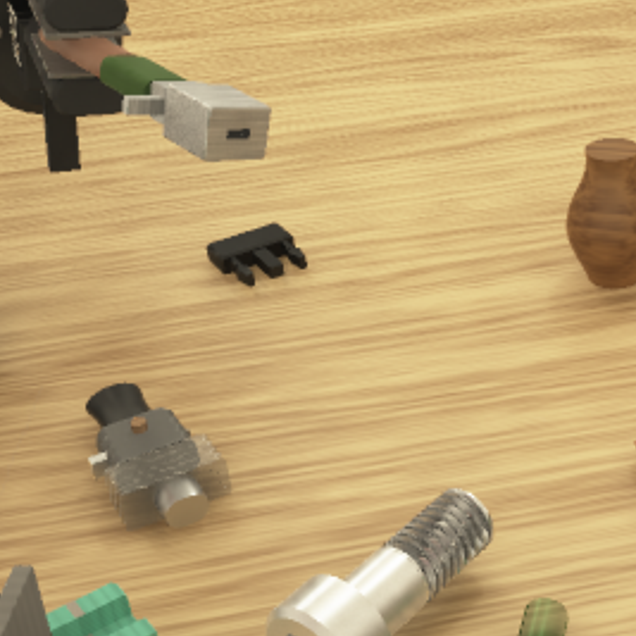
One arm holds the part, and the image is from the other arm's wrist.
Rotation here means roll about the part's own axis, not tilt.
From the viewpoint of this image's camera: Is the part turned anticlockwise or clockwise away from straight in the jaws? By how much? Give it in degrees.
clockwise, 10 deg
